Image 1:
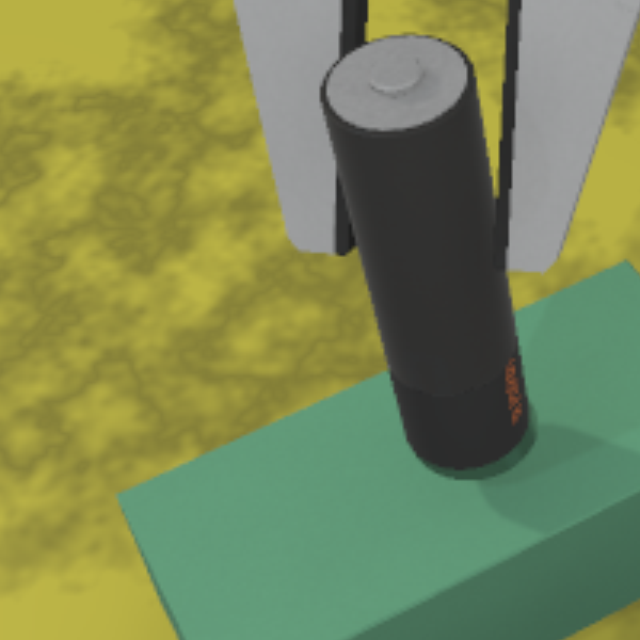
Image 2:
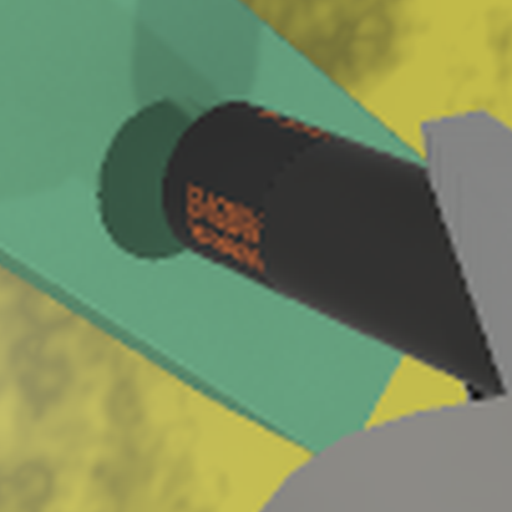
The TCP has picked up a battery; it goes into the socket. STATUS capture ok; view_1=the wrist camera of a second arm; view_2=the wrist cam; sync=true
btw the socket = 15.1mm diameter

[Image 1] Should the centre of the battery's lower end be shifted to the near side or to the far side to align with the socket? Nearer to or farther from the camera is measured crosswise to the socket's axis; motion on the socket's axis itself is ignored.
far side
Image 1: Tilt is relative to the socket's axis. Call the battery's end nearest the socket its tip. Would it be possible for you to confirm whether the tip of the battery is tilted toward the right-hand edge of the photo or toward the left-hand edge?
It is tilted toward the right-hand edge.
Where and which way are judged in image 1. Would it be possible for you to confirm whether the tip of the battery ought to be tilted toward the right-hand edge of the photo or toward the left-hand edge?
It ought to be tilted toward the left-hand edge.
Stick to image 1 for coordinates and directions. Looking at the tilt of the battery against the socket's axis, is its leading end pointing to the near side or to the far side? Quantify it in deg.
near side, 0.7 deg
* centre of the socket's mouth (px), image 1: [473, 427]
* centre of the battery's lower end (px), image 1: [467, 420]
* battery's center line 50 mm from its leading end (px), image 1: [396, 81]
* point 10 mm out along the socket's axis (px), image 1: [465, 372]
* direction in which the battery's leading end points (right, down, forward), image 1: [0.09, 0.67, 0.73]
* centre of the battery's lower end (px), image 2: [223, 178]
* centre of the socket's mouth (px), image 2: [166, 179]
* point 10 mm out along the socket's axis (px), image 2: [234, 205]
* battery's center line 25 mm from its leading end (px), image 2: [421, 261]
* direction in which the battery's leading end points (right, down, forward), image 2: [-0.58, -0.23, 0.78]
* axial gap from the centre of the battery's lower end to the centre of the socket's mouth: 5.0 mm
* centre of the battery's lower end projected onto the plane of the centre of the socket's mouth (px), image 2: [190, 165]
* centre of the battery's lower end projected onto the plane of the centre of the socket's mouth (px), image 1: [470, 447]
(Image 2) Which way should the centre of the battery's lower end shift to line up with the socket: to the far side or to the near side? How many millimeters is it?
near side, 2.1 mm
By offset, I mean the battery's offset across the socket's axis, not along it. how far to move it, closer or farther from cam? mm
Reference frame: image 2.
closer, 2.1 mm
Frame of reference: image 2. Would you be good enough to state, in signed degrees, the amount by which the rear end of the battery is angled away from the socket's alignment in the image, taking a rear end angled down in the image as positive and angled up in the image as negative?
+1.9°
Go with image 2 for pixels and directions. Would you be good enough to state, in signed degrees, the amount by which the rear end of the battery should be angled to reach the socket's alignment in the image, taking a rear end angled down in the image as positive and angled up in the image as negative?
-1.9°
